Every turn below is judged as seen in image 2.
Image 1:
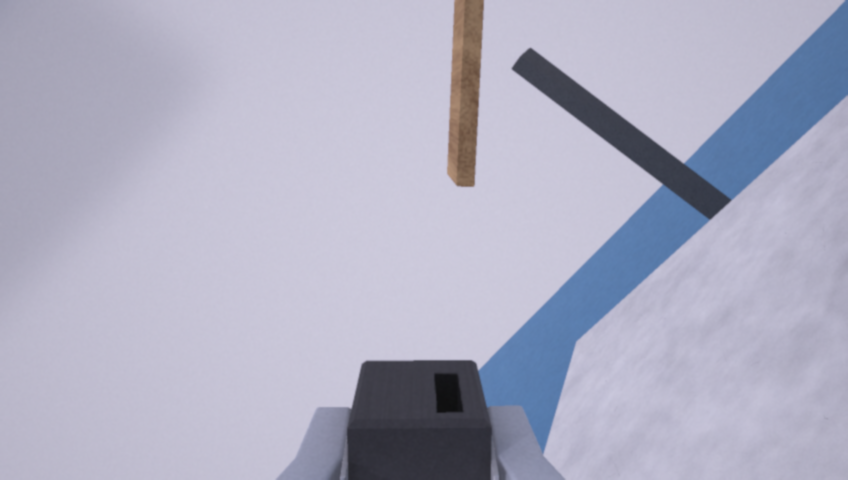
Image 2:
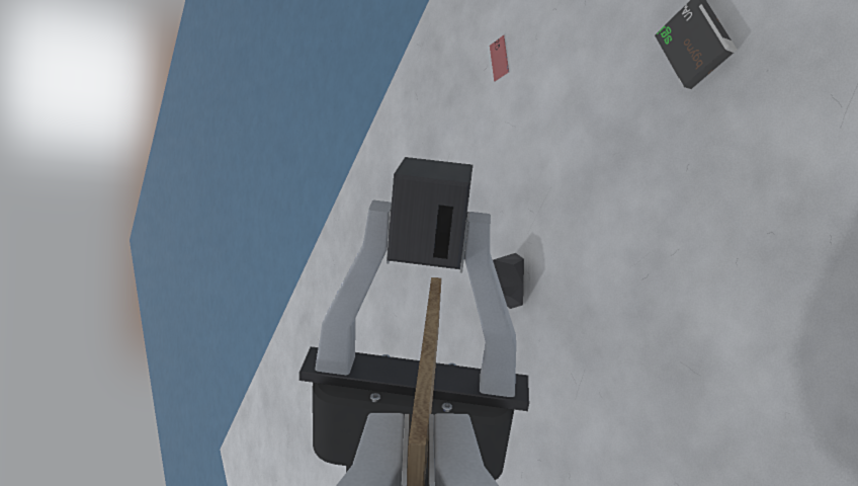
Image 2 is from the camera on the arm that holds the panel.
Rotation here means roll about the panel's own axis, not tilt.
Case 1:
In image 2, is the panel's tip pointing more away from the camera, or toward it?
away
